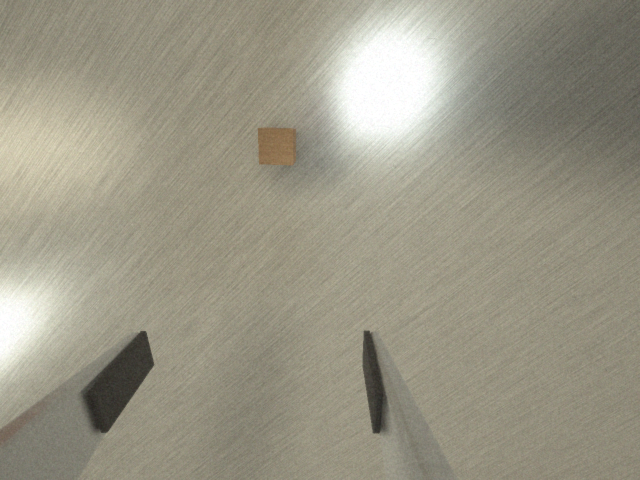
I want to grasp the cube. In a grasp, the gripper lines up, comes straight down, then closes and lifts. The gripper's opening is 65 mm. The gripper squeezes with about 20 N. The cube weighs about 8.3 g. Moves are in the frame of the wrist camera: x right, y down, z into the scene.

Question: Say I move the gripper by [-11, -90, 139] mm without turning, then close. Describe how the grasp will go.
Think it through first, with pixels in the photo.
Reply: Open fingertips: [235, 163] and [322, 162]
Their height above the table: 12 mm
Way in: clear.
The fingers overlap it by 12 mm from their tips.
Width at the pads: 23 mm
Once gripped, the pads press on it head-on.
Weight: about 8.3 g
Center of mass: [278, 145], 11 mm horizontally from the middle of where it's gripped
The pads can hold that.
Answer: It's held firmly, and lifts cleanly.

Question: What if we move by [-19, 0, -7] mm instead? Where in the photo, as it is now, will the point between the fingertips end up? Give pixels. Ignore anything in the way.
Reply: [184, 354]

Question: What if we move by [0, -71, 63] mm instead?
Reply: [281, 163]

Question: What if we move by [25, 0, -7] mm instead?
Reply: [339, 356]

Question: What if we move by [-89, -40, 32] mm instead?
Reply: [53, 221]

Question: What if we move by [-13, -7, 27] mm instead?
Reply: [235, 306]

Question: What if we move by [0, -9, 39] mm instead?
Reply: [274, 295]

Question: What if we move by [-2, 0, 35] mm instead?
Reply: [267, 319]
